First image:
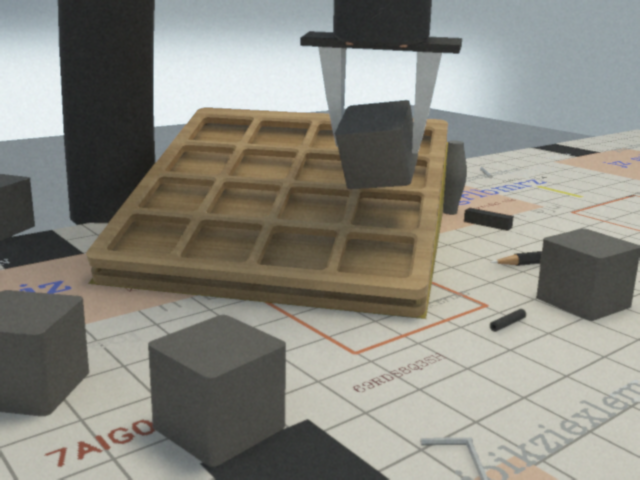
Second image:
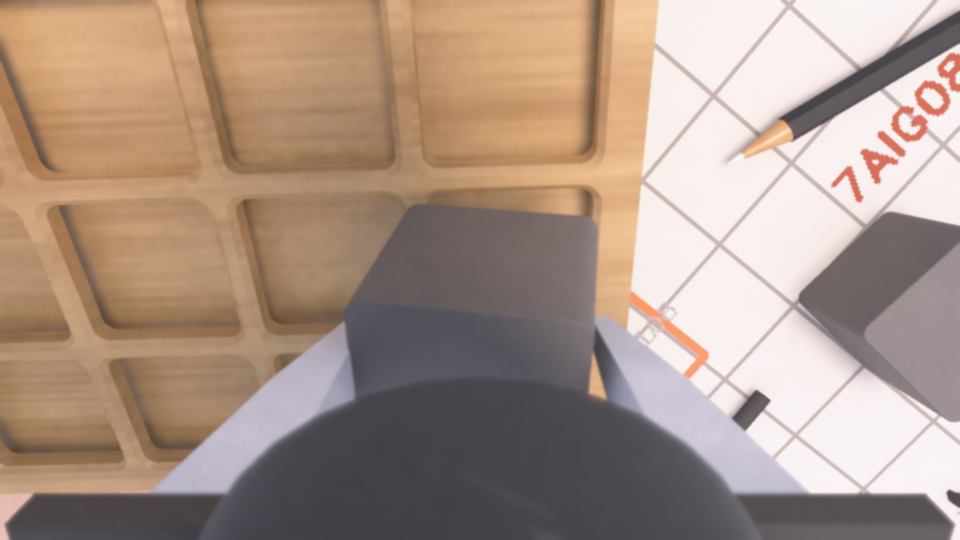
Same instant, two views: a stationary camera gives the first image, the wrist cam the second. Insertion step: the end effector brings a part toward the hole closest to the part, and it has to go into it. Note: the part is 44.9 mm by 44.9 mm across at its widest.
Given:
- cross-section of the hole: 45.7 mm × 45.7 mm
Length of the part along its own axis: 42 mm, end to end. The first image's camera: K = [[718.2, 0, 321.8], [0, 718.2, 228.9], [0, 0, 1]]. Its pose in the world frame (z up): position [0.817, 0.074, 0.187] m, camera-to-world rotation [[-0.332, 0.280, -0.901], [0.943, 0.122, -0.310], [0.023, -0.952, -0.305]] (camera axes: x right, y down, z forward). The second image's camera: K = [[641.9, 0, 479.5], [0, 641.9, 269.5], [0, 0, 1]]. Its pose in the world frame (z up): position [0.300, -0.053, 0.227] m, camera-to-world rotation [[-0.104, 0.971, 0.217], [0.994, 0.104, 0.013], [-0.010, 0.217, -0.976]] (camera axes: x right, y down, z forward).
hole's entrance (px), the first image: [387, 207]
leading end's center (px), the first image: [383, 171]
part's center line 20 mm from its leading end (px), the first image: [378, 145]
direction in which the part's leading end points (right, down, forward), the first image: [0.21, 0.82, 0.53]
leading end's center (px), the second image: [498, 292]
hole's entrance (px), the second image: [511, 267]
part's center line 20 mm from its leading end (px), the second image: [485, 340]
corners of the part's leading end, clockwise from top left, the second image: [404, 202], [599, 216], [583, 373], [414, 355]
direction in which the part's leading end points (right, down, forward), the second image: [0.17, -0.50, 0.85]
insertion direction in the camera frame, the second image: [0.00, -0.50, 0.87]
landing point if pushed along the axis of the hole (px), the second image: [496, 244]
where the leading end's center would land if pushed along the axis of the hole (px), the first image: [382, 201]

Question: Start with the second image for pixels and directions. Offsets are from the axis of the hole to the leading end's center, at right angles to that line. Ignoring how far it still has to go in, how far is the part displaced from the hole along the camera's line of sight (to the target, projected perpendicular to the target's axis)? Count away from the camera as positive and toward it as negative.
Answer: -7.7 mm

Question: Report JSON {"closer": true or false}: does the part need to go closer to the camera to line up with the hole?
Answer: {"closer": false}

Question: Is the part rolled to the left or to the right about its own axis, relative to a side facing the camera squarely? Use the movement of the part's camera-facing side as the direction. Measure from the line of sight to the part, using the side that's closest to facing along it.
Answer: left

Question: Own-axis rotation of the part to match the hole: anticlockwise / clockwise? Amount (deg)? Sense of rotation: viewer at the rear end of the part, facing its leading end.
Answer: 2 degrees anticlockwise

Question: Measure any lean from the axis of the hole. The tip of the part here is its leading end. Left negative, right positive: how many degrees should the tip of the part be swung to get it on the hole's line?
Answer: -10°

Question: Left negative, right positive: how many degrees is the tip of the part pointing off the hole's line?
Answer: 10°

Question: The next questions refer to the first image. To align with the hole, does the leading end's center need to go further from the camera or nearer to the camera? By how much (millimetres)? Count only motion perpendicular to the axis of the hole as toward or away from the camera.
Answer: 8.0 mm nearer

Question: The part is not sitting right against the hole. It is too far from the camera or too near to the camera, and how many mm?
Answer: Too far from the camera, by 8.0 mm.
